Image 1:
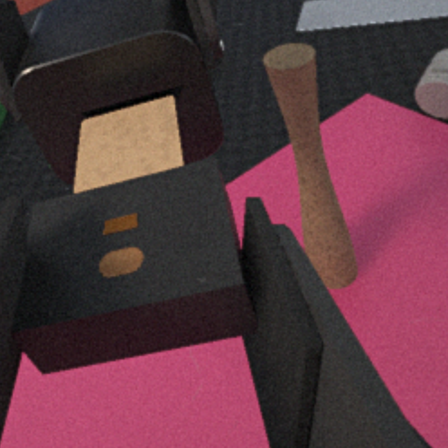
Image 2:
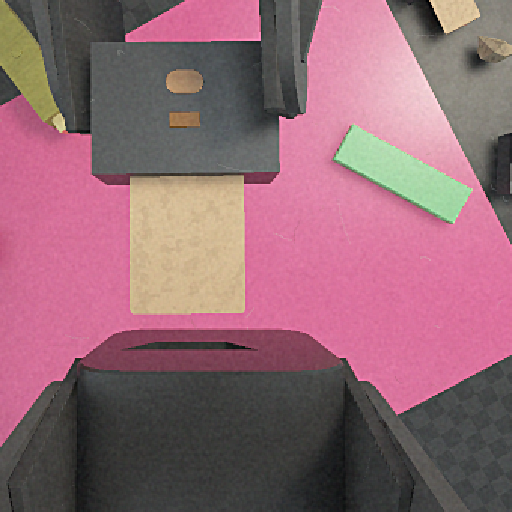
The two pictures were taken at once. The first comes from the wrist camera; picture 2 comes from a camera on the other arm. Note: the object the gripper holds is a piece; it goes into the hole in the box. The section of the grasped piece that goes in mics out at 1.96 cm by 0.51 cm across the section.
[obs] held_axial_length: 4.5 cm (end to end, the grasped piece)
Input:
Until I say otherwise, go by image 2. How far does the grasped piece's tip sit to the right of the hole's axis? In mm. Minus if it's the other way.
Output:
-0.3
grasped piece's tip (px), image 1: [130, 117]
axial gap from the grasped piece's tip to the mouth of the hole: 6.7 mm

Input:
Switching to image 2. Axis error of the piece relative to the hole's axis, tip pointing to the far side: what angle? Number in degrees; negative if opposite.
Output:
0.0
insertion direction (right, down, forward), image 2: [0.00, 1.00, -0.04]

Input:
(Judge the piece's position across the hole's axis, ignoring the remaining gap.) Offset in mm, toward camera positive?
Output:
4.0 mm

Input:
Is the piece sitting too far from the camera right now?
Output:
No
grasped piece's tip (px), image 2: [188, 311]
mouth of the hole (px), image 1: [136, 112]
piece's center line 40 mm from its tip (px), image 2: [186, 86]
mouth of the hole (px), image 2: [190, 345]
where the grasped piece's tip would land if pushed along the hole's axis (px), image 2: [188, 350]
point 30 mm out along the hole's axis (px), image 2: [190, 183]
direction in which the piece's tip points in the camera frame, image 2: [0.01, 1.00, -0.04]
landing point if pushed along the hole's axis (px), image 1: [130, 97]

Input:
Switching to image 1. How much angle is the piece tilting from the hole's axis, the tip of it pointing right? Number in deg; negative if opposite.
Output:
-0.6
